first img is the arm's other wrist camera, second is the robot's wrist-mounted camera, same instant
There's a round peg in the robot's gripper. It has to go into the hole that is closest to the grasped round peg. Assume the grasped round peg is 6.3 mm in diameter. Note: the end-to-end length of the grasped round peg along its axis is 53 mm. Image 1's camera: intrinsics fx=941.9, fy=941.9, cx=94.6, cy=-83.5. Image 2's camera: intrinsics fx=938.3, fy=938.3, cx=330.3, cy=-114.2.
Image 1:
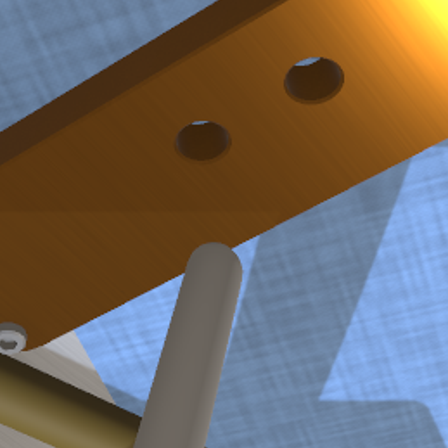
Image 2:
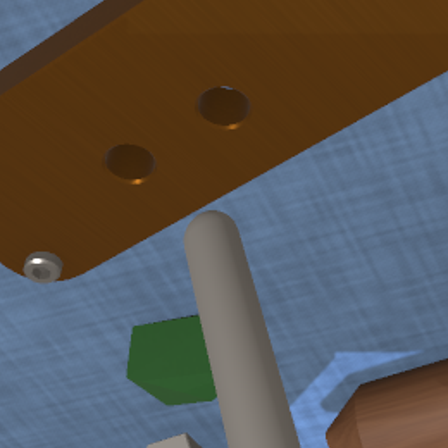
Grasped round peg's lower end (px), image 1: [219, 251]
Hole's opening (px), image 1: [202, 143]
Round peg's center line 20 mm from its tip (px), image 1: [179, 406]
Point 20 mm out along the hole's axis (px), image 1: [220, 265]
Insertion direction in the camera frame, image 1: [0.00, -0.48, 0.88]
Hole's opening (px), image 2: [223, 108]
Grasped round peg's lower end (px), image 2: [206, 218]
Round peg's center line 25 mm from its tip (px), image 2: [259, 425]
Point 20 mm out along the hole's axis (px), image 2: [205, 233]
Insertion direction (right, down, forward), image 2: [0.00, -0.50, 0.87]
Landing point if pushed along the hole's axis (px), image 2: [222, 108]
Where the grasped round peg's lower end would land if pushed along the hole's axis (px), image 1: [204, 143]
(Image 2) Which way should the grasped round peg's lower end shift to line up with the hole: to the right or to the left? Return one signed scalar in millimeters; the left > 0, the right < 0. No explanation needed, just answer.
-0.2
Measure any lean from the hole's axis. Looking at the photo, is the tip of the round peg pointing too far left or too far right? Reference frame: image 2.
It's pointing too far left.
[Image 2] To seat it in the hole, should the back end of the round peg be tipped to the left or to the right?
left
